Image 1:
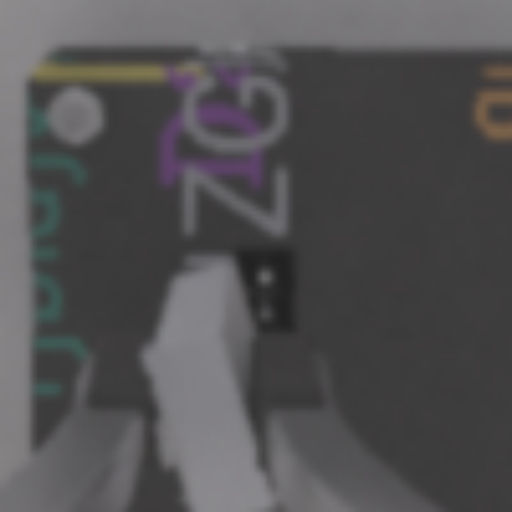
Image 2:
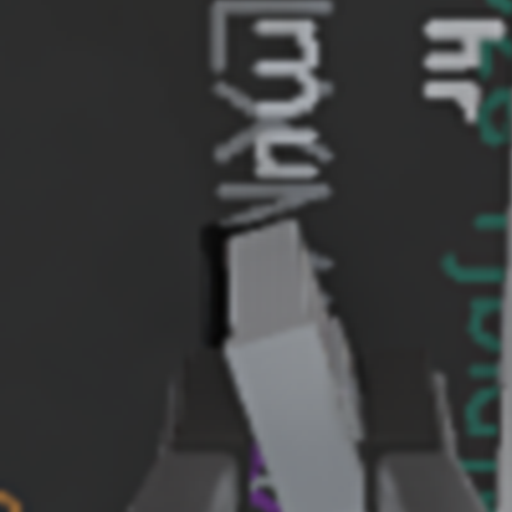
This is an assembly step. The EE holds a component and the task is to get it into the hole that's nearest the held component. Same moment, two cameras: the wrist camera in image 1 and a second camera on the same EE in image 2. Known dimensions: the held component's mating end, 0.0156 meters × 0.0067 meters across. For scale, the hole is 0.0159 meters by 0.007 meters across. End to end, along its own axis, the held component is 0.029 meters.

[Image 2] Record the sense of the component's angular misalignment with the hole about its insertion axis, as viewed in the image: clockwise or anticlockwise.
anticlockwise

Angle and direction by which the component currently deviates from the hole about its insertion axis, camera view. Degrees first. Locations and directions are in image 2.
17.2° counterclockwise

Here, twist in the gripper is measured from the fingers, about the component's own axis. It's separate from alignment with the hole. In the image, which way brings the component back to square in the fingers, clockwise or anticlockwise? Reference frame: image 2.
clockwise

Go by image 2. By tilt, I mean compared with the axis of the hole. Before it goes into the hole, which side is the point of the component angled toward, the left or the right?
It's angled toward the left.

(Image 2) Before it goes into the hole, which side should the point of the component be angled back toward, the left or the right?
It should be angled back toward the right.

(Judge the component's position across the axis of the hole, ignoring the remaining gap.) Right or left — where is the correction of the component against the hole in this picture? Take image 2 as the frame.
Left

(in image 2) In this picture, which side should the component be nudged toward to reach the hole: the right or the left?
It should be nudged toward the left.

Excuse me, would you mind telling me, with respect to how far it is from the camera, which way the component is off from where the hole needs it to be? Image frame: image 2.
Too near the camera
